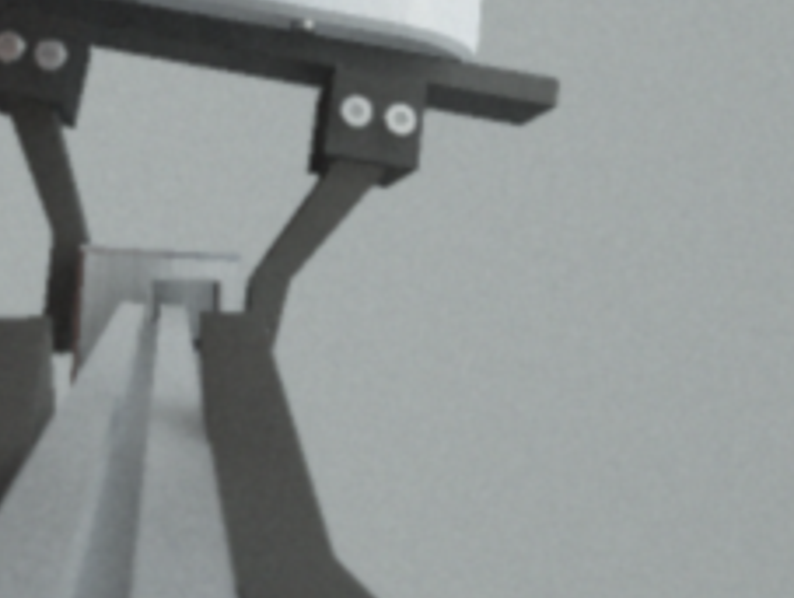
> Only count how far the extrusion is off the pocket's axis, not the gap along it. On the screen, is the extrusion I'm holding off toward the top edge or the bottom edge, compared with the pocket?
bottom
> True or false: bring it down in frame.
False
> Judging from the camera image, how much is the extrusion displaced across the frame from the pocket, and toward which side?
5.3 mm toward the left
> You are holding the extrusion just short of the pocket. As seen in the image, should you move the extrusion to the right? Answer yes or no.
Yes
